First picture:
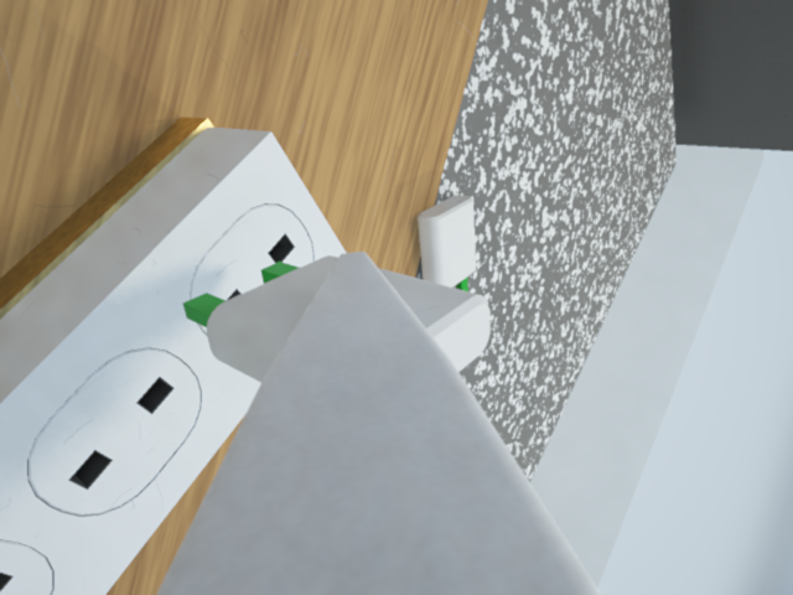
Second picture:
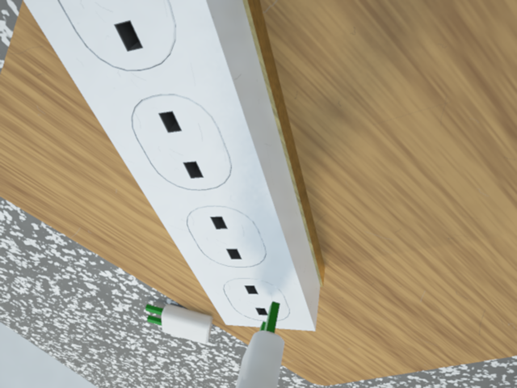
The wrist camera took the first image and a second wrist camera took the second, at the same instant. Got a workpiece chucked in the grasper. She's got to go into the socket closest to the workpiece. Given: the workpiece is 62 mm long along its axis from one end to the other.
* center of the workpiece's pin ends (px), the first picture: (235, 287)
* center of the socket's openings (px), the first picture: (258, 277)
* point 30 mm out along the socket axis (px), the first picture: (330, 301)
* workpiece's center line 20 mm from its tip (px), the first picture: (287, 307)
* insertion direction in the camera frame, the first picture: [-0.77, -0.23, 0.60]
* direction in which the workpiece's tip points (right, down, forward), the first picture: [-0.77, -0.23, 0.60]
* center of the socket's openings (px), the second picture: (256, 301)
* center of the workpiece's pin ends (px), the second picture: (269, 314)
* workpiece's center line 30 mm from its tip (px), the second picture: (257, 376)
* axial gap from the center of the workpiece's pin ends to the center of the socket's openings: 14.2 mm
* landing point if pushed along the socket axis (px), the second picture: (274, 290)
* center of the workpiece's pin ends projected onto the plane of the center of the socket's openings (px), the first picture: (203, 275)

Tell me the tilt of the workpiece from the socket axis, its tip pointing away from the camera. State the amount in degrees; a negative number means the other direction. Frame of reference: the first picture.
0.0

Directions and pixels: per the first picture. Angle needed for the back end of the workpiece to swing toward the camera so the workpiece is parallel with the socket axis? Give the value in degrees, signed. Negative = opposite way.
0.0

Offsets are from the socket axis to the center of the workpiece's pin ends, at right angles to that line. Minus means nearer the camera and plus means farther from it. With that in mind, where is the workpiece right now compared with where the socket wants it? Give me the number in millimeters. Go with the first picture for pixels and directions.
-17.0 mm

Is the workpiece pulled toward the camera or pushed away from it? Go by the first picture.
pulled

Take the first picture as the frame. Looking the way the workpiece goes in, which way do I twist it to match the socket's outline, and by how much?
Counterclockwise, 27.3°

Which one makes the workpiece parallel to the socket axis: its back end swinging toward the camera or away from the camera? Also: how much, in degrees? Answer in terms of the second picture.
0.0°
